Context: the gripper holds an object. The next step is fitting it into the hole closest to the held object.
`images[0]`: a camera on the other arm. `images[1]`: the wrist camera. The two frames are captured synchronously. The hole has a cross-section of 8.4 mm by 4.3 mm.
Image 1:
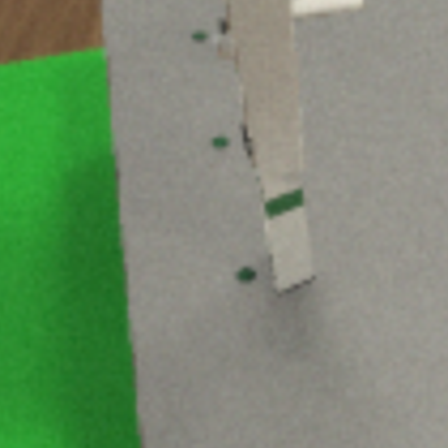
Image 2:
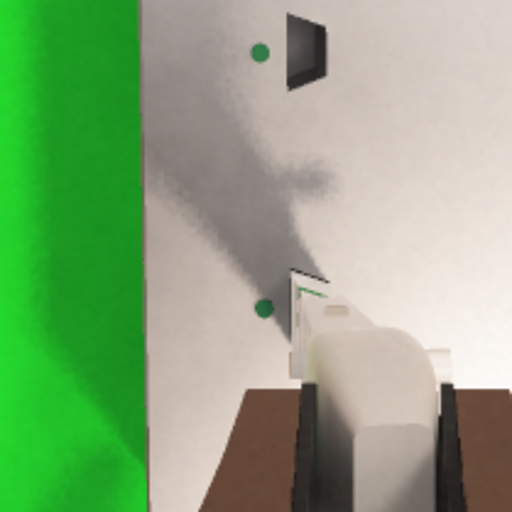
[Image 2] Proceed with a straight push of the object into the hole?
Yes. It's lined up and straight, so push it straight in.
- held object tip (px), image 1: (291, 267)
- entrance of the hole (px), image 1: (292, 268)
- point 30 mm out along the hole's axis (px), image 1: (257, 17)
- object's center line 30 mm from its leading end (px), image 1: (257, 16)
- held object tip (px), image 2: (310, 307)
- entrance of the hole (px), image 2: (310, 306)
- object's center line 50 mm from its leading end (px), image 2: (364, 424)
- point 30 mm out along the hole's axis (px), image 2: (338, 368)
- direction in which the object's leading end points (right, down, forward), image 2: [-0.12, -0.02, 0.99]
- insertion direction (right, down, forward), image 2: [-0.12, -0.02, 0.99]
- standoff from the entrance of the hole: 0.2 mm
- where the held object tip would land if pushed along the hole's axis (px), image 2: (309, 307)
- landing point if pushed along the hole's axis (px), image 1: (291, 269)
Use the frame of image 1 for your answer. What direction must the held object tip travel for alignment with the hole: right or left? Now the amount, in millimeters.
0.0 mm
